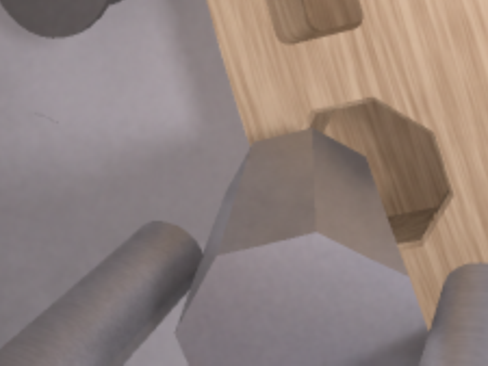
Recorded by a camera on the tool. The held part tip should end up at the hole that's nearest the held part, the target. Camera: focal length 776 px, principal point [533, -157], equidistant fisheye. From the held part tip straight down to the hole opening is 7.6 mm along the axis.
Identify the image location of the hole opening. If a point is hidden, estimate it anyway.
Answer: [366, 179]
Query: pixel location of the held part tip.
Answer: [304, 203]
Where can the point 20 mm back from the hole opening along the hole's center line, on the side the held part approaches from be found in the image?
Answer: [334, 218]
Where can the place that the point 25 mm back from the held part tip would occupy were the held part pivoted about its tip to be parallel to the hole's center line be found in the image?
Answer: [250, 256]
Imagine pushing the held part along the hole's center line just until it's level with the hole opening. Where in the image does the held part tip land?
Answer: [318, 189]
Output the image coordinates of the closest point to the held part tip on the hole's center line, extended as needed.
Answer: [355, 193]
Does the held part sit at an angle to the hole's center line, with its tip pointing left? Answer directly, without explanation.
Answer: Yes
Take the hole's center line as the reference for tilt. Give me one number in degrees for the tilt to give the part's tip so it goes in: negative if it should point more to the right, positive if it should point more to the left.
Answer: -20°
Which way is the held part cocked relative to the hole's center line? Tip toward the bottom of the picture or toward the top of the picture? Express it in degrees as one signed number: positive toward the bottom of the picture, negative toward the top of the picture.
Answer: 5
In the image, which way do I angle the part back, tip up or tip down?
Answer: Tip up
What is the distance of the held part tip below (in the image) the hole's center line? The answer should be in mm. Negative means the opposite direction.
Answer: 3
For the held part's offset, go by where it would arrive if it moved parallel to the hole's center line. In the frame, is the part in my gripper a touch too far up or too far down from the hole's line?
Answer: down
